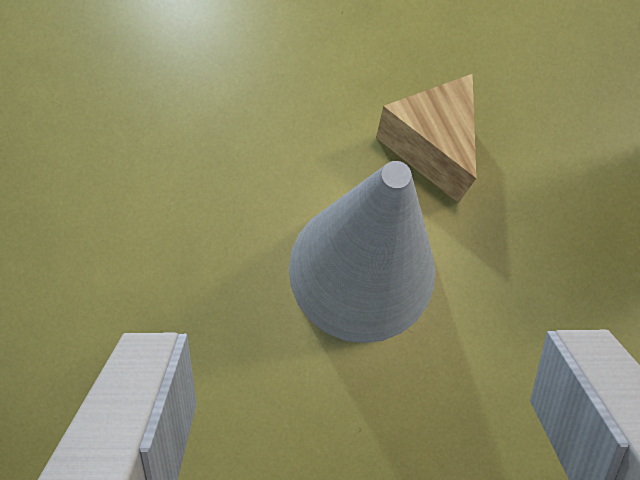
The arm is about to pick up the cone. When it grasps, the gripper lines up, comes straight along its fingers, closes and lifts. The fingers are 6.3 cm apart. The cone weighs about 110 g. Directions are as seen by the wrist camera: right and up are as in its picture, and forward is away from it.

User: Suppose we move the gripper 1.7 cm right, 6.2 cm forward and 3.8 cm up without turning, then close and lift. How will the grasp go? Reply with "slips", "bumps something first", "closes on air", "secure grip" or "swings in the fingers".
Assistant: secure grip
